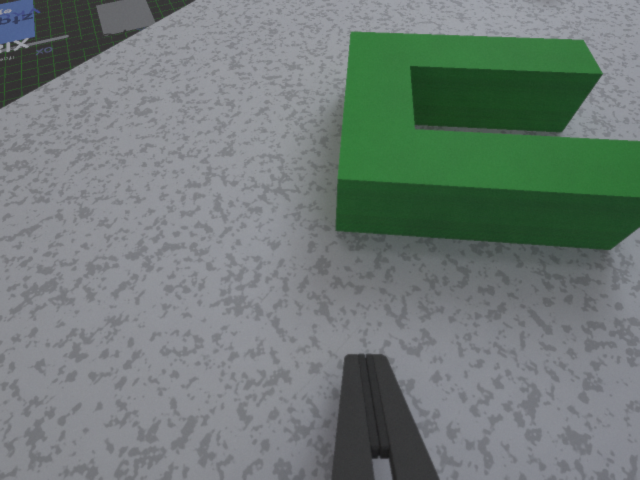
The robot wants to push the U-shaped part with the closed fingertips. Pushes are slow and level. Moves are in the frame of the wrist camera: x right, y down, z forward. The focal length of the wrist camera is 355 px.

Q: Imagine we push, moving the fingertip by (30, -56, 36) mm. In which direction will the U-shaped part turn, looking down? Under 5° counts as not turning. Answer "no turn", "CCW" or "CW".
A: no turn

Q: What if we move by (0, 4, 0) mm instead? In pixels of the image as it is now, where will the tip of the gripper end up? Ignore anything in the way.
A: (364, 369)

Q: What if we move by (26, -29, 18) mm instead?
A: (430, 262)

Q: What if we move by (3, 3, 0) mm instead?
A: (372, 366)
